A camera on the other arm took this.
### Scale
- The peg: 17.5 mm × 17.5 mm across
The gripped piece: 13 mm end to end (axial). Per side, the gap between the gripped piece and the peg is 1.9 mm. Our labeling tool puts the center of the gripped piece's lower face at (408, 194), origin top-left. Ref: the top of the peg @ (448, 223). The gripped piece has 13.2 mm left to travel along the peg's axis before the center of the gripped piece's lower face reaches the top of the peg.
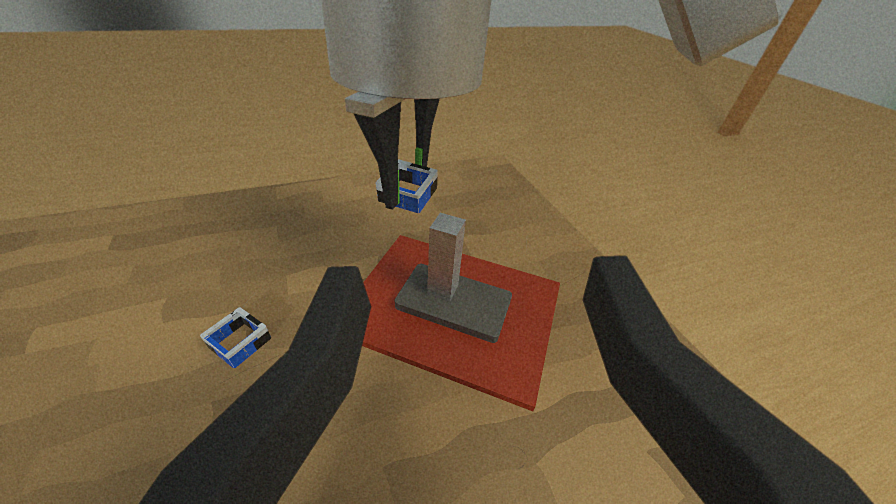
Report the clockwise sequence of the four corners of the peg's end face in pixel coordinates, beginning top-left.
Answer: (440, 212), (465, 219), (456, 235), (429, 227)
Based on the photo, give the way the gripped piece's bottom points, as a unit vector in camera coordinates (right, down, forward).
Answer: [-0.04, 0.68, 0.73]
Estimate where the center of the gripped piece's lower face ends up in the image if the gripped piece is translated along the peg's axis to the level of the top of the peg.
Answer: (408, 212)
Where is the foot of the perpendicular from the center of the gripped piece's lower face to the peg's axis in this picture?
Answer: (449, 206)
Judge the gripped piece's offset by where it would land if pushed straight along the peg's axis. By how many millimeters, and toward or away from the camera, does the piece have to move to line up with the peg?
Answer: 10.8 mm toward the camera.
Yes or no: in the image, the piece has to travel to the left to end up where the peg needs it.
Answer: No
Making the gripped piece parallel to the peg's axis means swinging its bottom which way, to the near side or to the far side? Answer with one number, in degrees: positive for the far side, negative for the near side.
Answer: -5
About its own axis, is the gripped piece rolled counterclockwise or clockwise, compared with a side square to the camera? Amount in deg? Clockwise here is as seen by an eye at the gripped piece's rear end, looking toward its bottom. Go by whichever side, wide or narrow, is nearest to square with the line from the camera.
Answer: 28° clockwise
